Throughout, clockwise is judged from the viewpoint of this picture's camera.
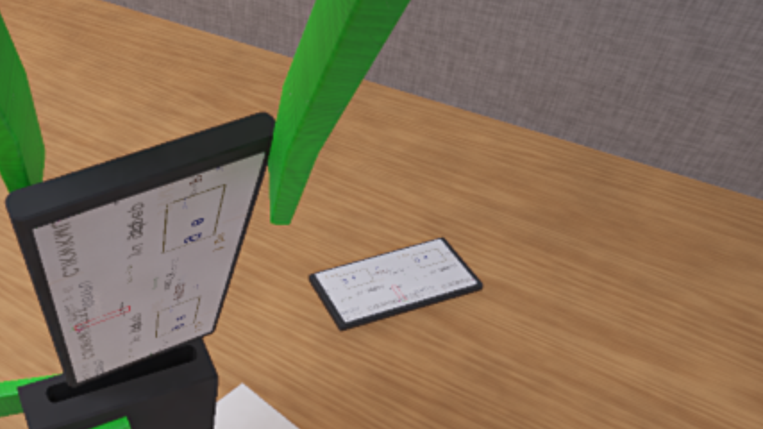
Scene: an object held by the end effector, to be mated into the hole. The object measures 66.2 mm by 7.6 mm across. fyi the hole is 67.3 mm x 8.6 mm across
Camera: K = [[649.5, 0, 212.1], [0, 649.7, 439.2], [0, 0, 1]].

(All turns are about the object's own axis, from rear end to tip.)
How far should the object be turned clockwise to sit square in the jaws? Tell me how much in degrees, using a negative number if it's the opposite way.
24.9
